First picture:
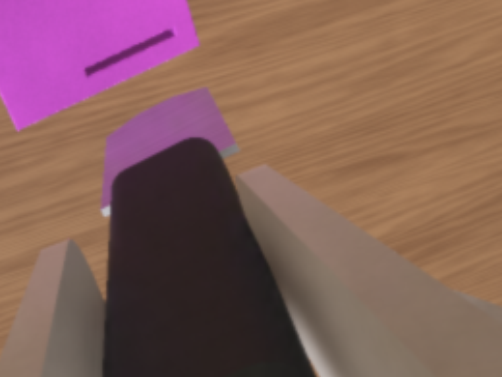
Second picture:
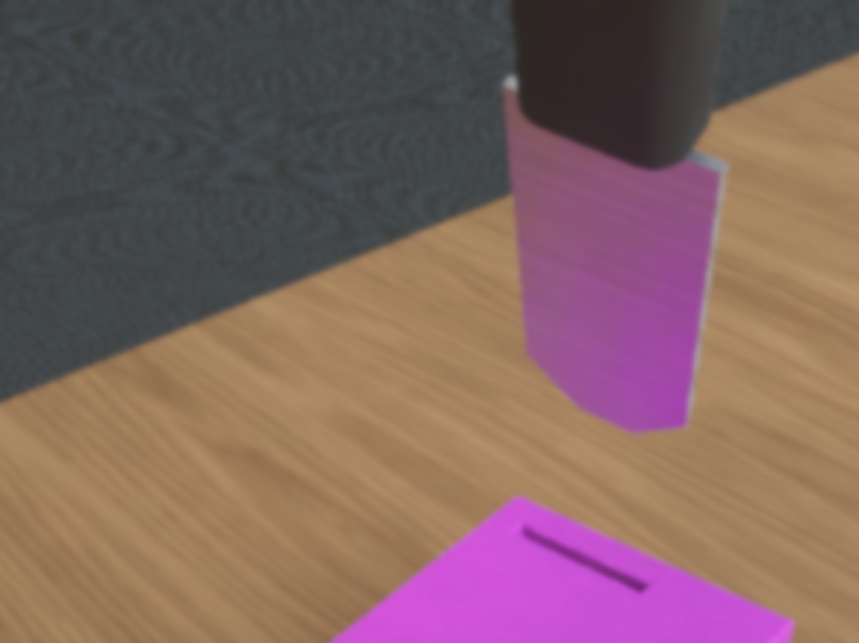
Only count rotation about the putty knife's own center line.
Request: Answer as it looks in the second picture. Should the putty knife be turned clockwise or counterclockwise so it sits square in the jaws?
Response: Clockwise
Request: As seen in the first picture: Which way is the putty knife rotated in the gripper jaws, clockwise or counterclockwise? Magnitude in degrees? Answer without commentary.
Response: Counterclockwise, 7°
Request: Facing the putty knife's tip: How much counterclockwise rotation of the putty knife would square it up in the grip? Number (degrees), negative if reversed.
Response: 7
